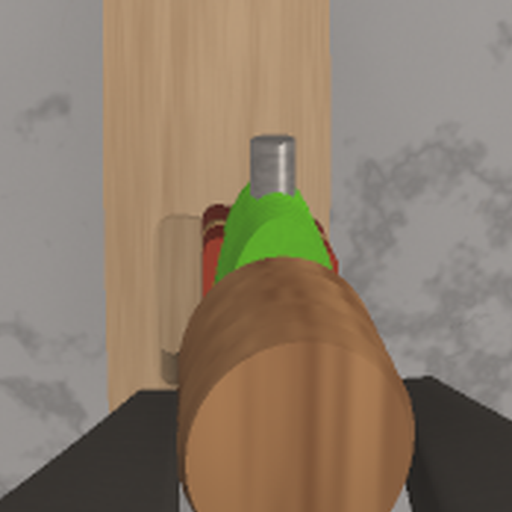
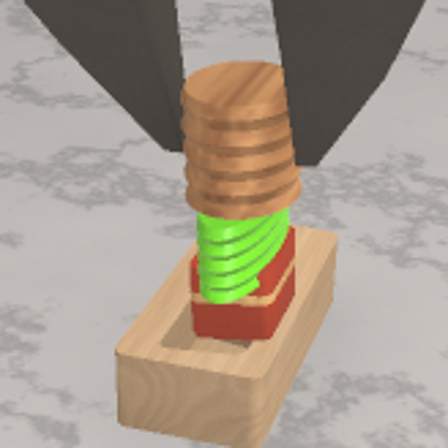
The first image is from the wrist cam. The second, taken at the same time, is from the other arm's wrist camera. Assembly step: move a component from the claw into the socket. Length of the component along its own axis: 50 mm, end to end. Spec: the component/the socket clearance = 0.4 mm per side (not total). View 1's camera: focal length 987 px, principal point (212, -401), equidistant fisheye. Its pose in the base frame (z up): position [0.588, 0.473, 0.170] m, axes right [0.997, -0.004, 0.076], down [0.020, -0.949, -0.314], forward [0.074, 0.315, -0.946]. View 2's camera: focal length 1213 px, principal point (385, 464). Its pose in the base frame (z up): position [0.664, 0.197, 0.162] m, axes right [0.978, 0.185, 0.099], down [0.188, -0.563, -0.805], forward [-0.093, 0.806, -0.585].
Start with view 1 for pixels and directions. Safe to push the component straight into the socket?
Not yet. Tilt the component's rear end 3° right, pivoting on its tip. Shift the component 6.1 mm left and 1.6 mm away from the camera. Then guide it straight in.
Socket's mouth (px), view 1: (221, 305)
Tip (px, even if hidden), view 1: (261, 287)
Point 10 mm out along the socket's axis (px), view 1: (228, 332)
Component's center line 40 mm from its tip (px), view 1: (289, 416)
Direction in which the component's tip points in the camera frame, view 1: [-0.02, 0.31, 0.95]
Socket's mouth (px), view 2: (217, 320)
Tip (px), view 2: (247, 313)
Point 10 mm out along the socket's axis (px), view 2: (218, 278)
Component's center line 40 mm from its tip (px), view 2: (243, 132)
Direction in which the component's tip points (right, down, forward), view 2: [-0.05, 0.81, 0.58]
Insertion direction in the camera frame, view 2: [-0.10, 0.80, 0.59]
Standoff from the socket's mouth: 1.2 mm
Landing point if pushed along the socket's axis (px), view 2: (246, 318)
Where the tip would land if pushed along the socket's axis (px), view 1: (260, 284)
